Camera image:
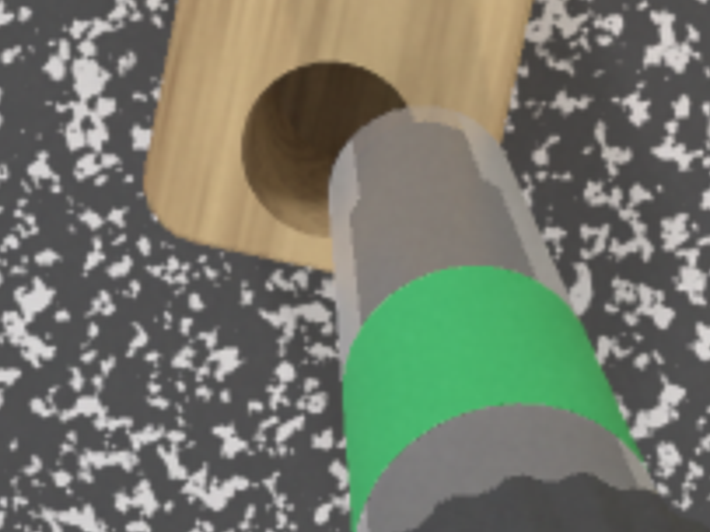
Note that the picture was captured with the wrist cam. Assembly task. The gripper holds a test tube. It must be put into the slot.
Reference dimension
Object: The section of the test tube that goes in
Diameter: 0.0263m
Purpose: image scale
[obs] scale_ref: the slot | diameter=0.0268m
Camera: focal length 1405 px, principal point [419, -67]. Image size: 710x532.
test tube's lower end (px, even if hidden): [420, 193]
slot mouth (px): [330, 150]
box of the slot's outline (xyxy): [241, 61, 420, 237]
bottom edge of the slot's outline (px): [331, 237]
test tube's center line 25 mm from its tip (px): [439, 265]
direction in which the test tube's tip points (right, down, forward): [-0.09, -0.18, 0.98]
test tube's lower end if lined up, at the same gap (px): [324, 167]
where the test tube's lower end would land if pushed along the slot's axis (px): [422, 174]

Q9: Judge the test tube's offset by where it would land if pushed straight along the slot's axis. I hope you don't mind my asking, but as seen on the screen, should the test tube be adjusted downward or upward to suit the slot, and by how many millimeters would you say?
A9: Upward, 3.6 mm

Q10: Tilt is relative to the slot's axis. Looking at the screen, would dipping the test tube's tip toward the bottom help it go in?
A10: Yes

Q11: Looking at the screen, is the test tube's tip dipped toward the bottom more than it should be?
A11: No

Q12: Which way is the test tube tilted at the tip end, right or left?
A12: Left

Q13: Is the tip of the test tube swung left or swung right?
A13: It's swung left.
